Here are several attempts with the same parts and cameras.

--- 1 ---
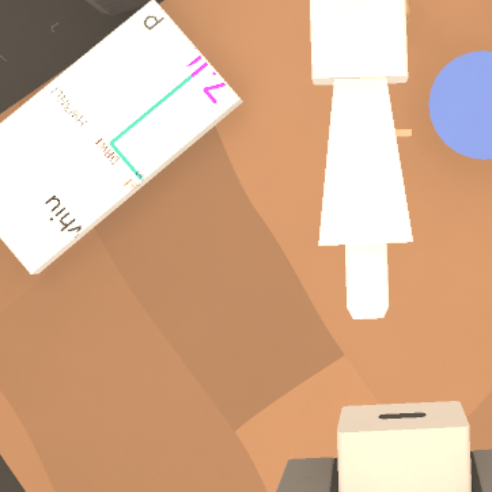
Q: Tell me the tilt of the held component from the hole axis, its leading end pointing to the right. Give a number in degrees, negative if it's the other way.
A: 0
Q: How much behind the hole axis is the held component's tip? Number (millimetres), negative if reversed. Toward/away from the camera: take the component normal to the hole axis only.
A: 3
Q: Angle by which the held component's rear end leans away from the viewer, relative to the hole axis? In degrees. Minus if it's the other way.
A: 0
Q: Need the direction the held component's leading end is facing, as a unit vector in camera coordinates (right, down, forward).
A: [0.04, 1.00, -0.05]
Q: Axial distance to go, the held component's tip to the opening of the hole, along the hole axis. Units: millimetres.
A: 14 mm

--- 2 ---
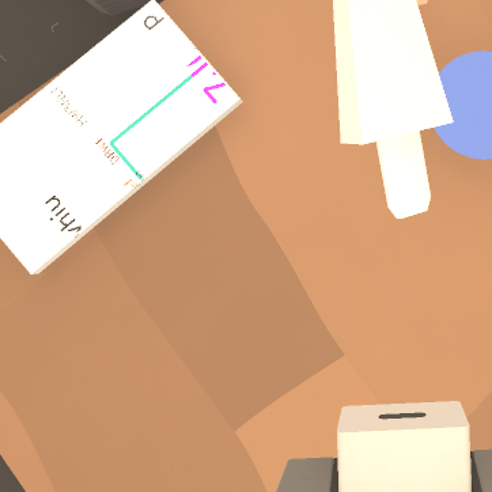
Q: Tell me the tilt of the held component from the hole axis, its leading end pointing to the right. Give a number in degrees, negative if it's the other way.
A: 8
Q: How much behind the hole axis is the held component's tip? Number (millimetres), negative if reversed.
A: -9
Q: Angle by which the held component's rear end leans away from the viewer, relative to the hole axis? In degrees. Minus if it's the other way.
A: -13
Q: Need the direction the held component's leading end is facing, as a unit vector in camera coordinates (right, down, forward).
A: [0.17, 0.97, 0.18]
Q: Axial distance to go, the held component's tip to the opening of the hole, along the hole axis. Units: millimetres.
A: 30 mm

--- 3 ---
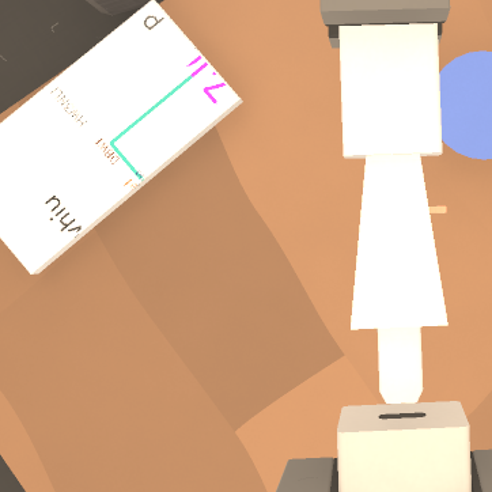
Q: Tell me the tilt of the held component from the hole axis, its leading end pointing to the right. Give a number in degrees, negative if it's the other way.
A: 0
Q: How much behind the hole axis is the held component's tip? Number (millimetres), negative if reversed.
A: 0
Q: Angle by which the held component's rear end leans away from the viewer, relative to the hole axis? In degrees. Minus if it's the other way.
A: 0
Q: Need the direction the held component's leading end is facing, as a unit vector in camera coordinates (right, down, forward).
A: [0.04, 1.00, -0.05]
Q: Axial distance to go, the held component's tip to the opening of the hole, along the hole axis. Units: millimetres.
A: 2 mm

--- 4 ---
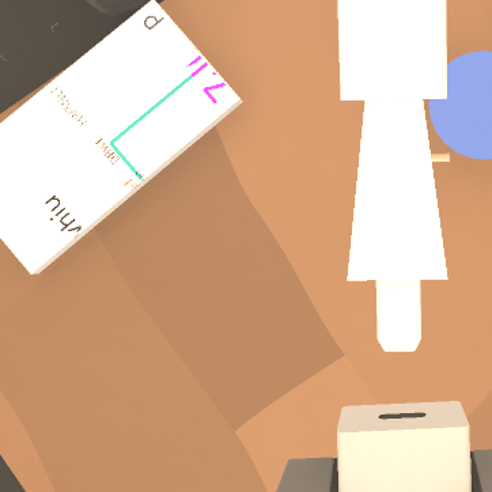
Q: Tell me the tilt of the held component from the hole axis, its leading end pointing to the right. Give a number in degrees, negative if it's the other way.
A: -1
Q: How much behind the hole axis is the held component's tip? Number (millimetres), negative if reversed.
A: -1
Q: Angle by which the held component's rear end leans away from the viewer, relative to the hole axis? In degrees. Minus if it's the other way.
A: -11
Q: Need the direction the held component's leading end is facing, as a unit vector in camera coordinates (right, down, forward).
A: [0.02, 0.99, 0.14]
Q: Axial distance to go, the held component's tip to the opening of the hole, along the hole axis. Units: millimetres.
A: 10 mm

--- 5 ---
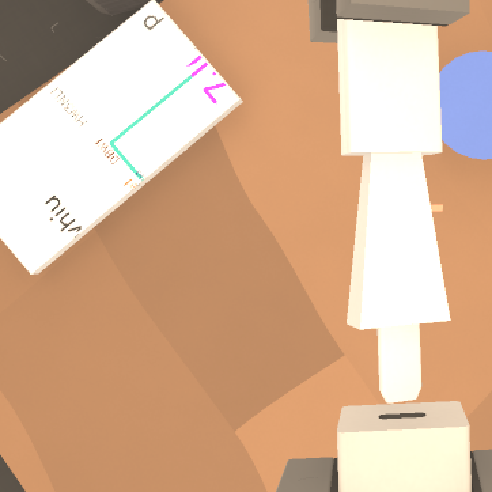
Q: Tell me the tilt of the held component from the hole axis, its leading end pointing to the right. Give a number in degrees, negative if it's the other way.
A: 0
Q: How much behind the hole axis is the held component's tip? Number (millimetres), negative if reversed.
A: 0
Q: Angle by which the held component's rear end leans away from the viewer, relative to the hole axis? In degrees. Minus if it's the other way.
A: 0
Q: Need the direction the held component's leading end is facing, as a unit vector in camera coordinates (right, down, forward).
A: [0.04, 1.00, -0.05]
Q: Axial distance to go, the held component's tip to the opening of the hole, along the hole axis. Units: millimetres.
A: 2 mm

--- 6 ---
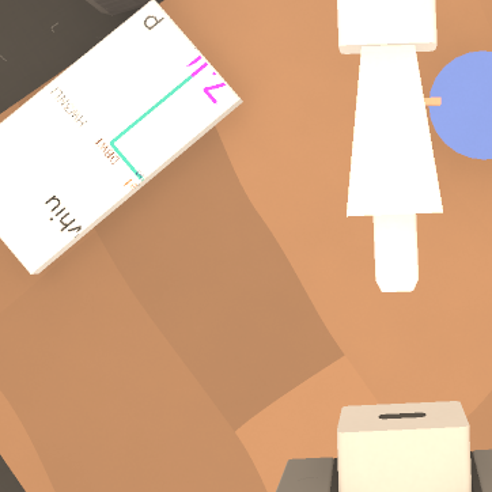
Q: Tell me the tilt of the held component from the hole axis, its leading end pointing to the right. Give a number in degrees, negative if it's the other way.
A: 0
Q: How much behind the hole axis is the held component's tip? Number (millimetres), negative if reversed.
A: 0
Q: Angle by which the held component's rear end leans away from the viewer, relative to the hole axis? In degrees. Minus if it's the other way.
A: 0
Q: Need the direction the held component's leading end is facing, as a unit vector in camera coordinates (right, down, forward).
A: [0.04, 1.00, -0.05]
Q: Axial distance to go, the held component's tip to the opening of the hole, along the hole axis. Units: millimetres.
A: 18 mm

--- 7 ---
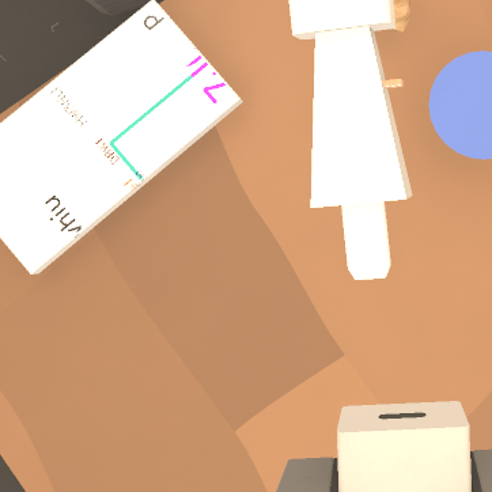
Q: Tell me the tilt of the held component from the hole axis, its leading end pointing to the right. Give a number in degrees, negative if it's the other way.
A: 4
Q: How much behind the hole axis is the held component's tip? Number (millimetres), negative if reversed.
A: 0
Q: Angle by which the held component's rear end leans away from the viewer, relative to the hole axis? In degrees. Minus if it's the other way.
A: -5
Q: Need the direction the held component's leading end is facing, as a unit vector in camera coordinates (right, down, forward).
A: [0.10, 0.99, 0.04]
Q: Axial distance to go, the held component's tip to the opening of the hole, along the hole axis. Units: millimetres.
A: 21 mm

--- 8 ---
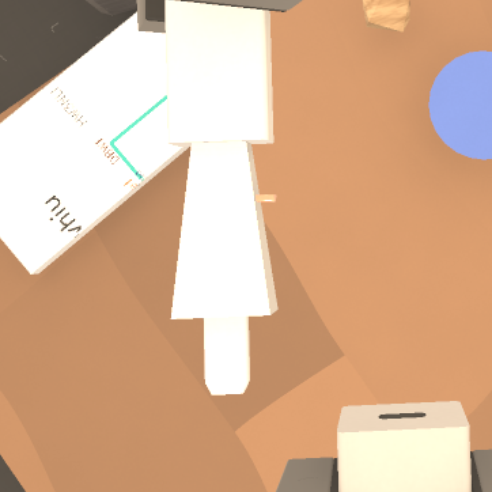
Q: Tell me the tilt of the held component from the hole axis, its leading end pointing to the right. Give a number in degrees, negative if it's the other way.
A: 0
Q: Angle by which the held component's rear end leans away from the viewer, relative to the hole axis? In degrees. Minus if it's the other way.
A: 0
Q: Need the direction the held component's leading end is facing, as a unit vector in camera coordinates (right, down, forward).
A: [0.04, 1.00, -0.05]
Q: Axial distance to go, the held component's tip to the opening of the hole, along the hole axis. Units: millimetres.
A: 5 mm
